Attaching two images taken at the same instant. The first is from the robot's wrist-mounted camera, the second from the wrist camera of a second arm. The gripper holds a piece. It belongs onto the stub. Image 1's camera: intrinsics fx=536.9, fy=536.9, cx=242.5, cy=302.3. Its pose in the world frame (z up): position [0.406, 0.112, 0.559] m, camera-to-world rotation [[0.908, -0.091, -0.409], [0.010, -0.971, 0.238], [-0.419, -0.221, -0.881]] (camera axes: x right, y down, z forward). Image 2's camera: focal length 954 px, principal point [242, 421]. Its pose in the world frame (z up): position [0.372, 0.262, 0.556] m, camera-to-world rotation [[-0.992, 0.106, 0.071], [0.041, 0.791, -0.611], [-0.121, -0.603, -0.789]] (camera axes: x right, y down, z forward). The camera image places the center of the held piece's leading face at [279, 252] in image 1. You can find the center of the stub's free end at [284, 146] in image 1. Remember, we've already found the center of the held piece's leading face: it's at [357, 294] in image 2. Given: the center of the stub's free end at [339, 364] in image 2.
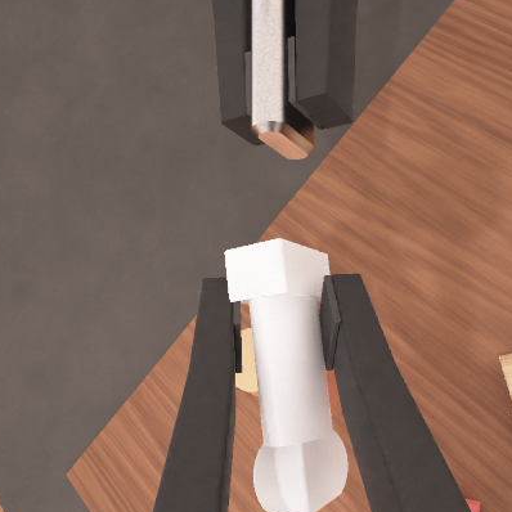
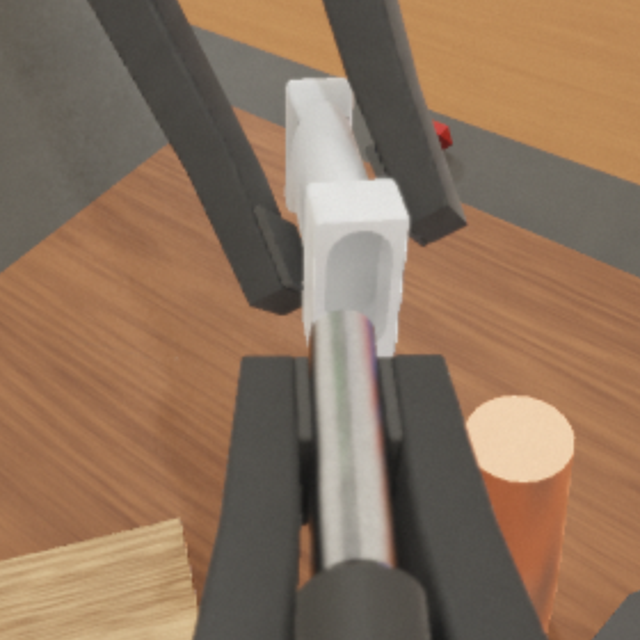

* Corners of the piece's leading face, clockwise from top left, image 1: [222, 250], [280, 237], [328, 253], [278, 264]
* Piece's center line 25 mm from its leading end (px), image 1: [290, 358]
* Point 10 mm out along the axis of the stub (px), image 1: [284, 189]
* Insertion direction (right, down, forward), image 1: [0.00, -1.00, 0.09]
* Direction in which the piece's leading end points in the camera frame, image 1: [-0.10, -0.99, 0.11]
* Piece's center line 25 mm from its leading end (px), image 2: [335, 213]
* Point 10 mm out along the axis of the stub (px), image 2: [336, 318]
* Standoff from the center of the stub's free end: 23.1 mm
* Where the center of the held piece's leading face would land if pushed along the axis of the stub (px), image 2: [366, 393]
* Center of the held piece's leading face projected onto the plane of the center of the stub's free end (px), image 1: [278, 157]
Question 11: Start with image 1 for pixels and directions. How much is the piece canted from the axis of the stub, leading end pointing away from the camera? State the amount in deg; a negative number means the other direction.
1
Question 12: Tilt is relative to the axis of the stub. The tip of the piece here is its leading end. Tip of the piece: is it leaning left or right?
Left.
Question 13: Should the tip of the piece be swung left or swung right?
It should be swung right.
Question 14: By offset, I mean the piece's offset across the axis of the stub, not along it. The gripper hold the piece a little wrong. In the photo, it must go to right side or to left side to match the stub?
Right side
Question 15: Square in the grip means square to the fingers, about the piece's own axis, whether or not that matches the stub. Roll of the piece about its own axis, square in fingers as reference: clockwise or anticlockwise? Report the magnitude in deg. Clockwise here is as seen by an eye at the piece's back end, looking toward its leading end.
31° anticlockwise
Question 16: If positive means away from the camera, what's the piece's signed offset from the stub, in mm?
+6.8 mm
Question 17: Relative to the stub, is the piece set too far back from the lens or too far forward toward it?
Too far back from the lens, 6.8 mm.
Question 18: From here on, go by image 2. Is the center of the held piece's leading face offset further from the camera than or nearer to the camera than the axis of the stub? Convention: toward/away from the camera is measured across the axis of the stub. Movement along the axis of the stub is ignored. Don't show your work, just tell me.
Further
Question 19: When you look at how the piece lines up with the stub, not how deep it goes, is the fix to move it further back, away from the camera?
No
